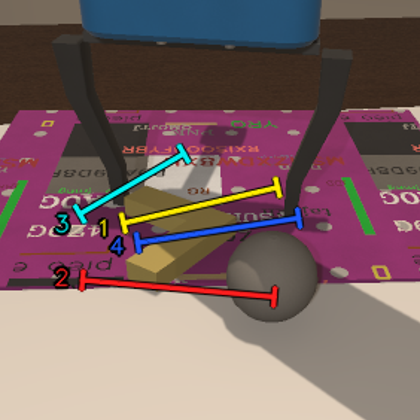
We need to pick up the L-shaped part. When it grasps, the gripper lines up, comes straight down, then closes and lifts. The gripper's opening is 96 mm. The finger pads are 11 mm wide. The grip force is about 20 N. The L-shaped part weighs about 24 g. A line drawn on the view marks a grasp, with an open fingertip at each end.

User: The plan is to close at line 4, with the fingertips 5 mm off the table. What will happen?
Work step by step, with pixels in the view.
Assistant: Open fingertips: [137, 242] and [298, 218]
Way in: clear.
The fingers overlap it by 7 mm from their tips.
Width at the pads: 34 mm
Once gripped, the pads press on it about 20° from head-on.
Weight: about 24 g
Center of mass: [176, 231], 16 mm horizontally from the middle of where it's gripped
The pads can hold that.
Answer: It's held firmly, and lifts cleanly.
